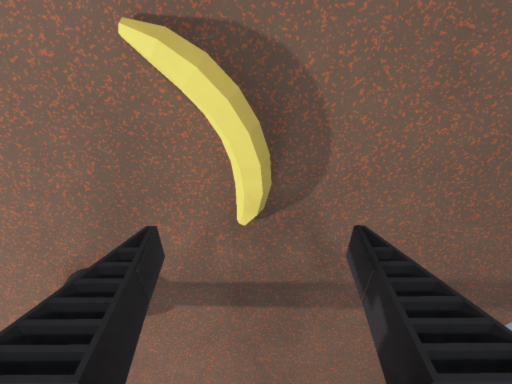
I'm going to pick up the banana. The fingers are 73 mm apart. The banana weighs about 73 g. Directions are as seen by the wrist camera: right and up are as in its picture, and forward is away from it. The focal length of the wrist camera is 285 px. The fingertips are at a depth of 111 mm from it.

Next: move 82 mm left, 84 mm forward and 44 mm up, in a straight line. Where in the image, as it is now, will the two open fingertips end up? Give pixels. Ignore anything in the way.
(81, 155) and (188, 155)

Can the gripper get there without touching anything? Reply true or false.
true
